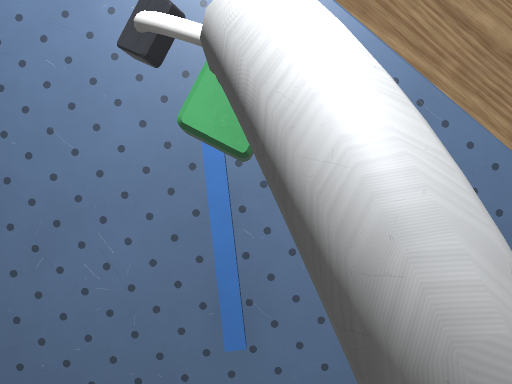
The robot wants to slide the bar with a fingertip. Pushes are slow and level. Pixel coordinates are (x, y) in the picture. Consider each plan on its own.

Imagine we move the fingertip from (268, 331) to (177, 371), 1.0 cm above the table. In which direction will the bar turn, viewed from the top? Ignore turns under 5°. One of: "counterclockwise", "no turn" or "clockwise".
clockwise

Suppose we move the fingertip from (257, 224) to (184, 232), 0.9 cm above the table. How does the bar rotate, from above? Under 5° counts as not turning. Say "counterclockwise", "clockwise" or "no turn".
clockwise

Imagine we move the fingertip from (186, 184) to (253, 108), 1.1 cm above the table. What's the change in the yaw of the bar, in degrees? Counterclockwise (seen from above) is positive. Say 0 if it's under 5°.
-21

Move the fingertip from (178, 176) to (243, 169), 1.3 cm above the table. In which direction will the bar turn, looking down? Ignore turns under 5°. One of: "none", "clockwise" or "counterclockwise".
clockwise

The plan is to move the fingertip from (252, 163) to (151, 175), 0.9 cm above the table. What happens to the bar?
It slides, and turns counterclockwise by about 35° (seen from above).

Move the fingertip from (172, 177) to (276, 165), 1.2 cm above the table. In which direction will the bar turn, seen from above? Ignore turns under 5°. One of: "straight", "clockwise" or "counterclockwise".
clockwise

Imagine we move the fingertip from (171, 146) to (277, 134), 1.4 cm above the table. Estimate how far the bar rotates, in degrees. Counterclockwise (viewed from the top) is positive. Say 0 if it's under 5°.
-31

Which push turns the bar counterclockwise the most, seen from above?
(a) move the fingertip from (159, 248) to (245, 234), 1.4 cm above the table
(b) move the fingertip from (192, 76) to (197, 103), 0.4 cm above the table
(a)
